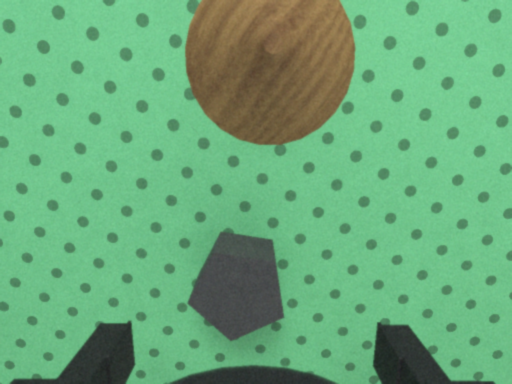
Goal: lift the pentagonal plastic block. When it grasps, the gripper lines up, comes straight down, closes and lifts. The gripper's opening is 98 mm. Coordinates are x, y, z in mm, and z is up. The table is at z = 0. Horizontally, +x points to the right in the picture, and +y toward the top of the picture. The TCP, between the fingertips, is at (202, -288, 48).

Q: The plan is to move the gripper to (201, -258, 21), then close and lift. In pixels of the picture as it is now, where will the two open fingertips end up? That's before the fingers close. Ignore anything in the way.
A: (149, 247) and (357, 248)

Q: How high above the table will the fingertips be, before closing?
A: 21 mm

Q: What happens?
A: It's held firmly, and lifts cleanly.

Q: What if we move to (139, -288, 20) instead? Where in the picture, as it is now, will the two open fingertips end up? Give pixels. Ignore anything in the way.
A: (28, 303) and (225, 304)

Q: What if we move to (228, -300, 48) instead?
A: (199, 368) and (435, 369)

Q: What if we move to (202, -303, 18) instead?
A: (158, 328) and (350, 329)

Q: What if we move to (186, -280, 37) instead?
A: (106, 309) and (331, 310)

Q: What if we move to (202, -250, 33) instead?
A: (140, 242) and (368, 243)

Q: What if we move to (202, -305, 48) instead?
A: (137, 378) and (371, 379)
